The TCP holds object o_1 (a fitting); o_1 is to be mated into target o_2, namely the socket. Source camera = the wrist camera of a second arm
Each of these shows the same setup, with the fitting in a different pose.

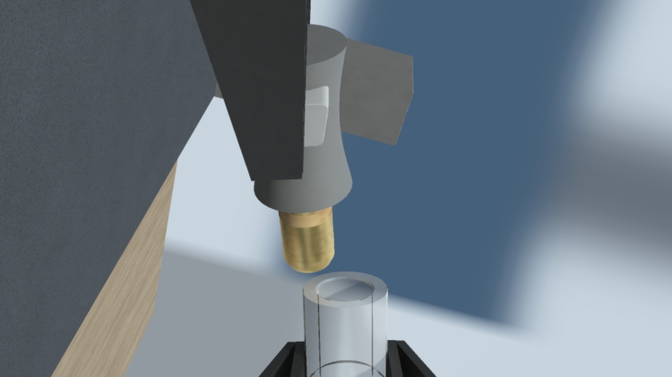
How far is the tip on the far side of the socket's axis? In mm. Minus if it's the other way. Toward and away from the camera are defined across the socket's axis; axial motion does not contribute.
9
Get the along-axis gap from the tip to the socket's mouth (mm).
2 mm

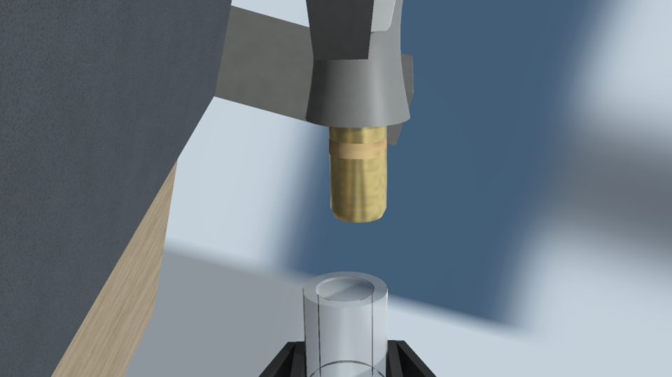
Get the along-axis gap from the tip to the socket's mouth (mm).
15 mm

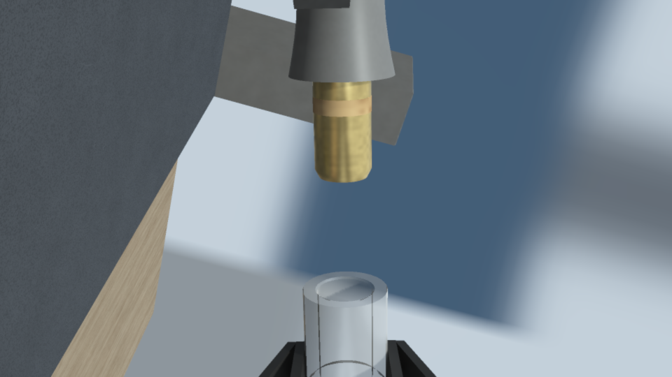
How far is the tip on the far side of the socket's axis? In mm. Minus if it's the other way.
0
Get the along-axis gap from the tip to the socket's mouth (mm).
22 mm

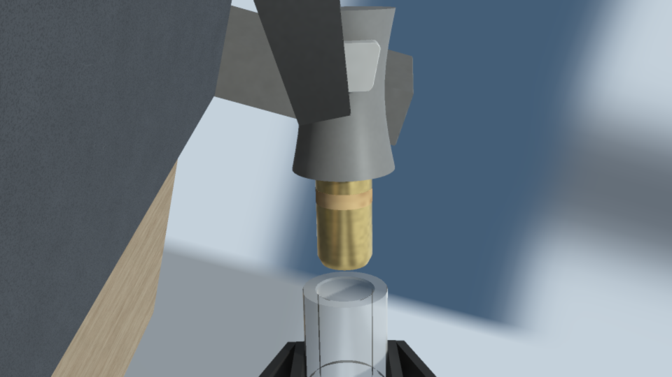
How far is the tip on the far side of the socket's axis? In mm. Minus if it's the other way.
0
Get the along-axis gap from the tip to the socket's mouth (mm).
6 mm

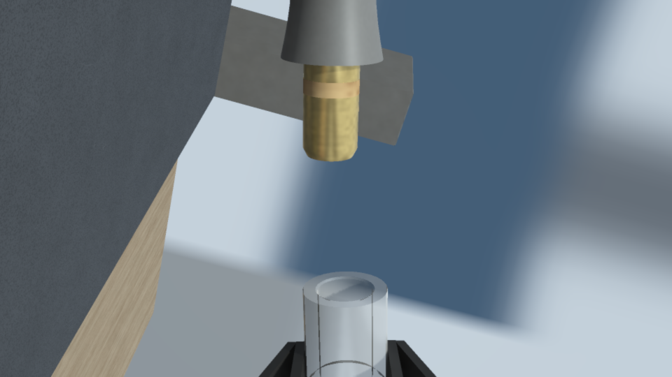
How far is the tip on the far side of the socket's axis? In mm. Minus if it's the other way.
6
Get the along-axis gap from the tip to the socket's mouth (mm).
24 mm

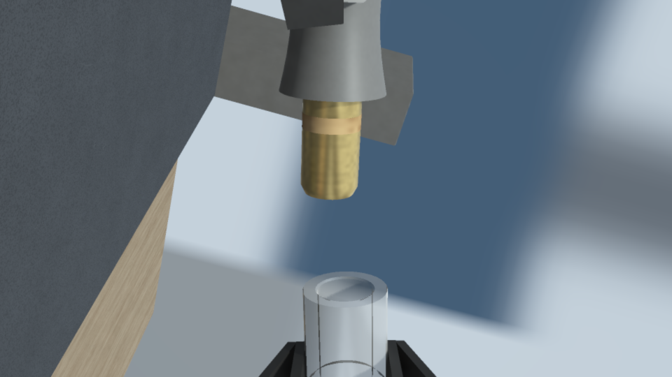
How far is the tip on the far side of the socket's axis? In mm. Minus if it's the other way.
-1
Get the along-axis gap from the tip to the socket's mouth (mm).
19 mm

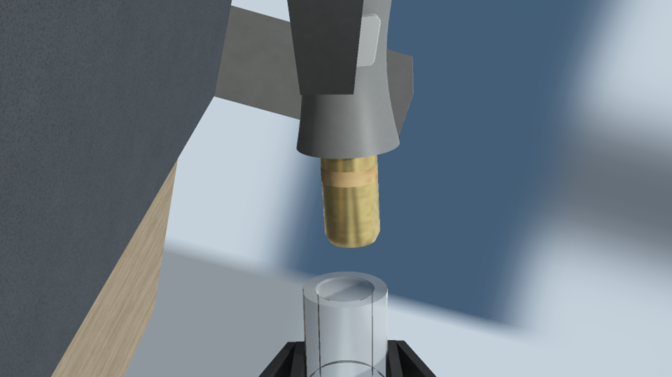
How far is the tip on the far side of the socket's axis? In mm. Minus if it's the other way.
1
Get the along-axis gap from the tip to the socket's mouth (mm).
10 mm
